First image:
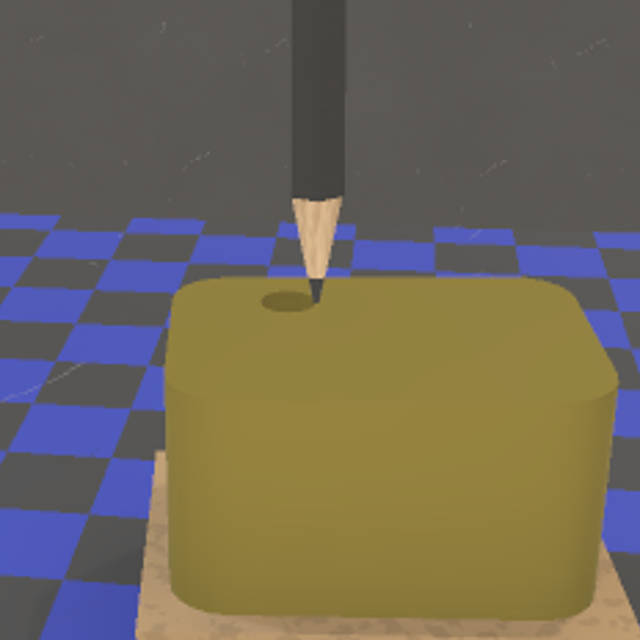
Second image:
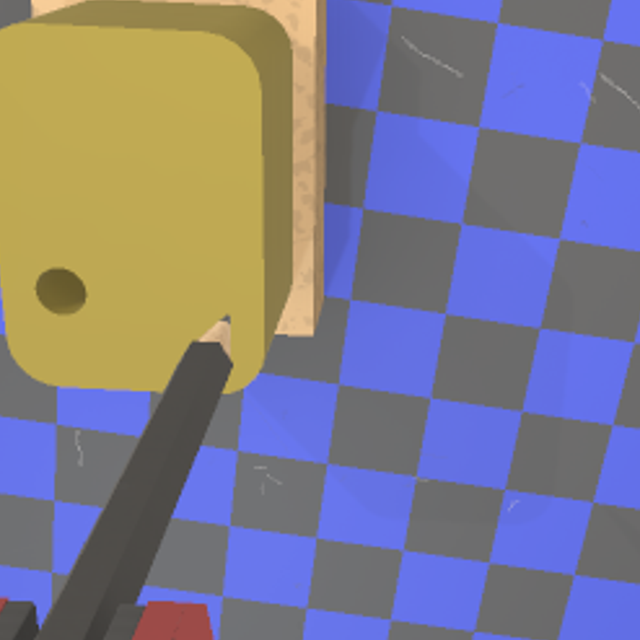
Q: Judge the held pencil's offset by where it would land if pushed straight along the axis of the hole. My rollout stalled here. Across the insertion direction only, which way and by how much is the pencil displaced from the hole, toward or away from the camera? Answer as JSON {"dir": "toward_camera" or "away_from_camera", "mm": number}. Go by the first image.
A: {"dir": "toward_camera", "mm": 28.8}

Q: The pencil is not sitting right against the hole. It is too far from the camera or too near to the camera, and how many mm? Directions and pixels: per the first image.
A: Too near to the camera, by 28.8 mm.

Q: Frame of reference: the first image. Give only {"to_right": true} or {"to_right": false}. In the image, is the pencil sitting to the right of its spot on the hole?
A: {"to_right": true}
